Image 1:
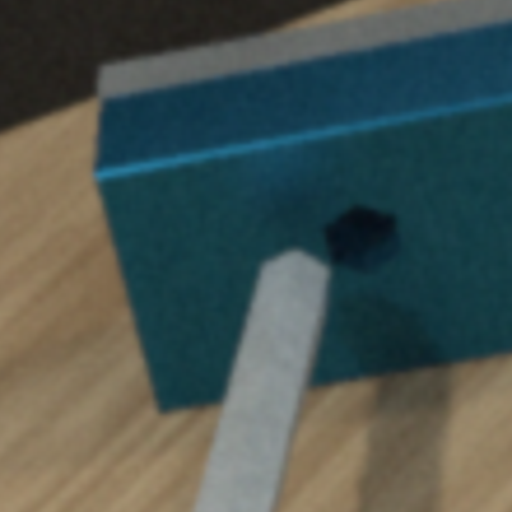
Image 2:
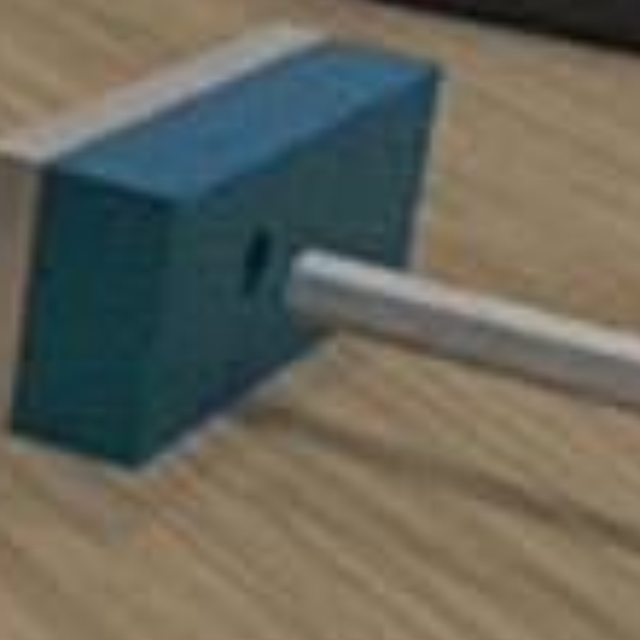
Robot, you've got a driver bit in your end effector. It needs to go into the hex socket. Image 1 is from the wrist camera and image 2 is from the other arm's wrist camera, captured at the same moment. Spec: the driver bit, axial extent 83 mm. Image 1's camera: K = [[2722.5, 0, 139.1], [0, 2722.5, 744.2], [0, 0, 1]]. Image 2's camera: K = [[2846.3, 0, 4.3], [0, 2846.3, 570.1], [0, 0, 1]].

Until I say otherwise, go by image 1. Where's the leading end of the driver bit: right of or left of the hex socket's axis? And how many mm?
5 mm left
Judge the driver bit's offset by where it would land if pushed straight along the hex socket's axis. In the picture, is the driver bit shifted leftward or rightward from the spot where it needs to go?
It's shifted leftward.
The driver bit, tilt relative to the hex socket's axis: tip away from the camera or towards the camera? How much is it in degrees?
1° away
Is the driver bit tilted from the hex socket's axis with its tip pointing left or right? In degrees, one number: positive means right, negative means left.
8
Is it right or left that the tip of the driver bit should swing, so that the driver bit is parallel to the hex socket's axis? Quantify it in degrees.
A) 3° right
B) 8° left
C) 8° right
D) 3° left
B
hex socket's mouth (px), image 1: (362, 240)
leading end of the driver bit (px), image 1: (296, 280)
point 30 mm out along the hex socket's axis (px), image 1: (375, 502)
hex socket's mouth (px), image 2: (255, 264)
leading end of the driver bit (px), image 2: (298, 284)
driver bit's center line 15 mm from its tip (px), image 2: (488, 336)
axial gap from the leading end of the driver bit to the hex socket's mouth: 5 mm
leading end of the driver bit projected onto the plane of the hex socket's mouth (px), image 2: (233, 267)
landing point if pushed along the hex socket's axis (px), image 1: (296, 240)
